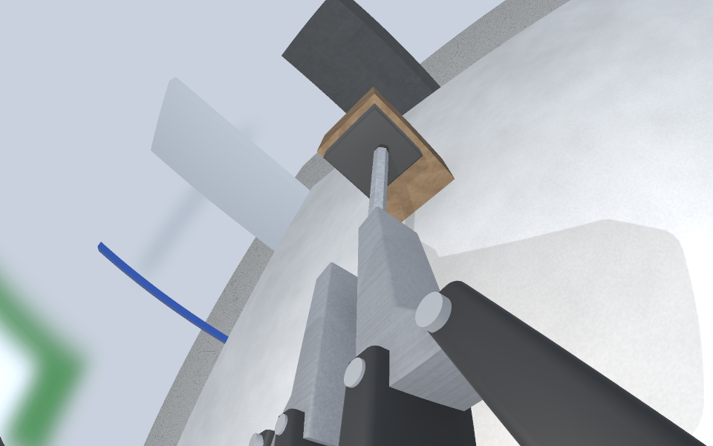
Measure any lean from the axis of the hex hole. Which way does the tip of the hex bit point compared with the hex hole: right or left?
Right

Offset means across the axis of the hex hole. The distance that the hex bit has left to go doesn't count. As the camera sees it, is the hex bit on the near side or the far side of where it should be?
the near side

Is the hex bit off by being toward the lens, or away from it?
Toward the lens, 0.8 mm.

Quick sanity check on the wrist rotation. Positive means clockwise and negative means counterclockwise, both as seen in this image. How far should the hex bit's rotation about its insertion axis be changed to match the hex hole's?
9°

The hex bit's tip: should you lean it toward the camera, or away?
away
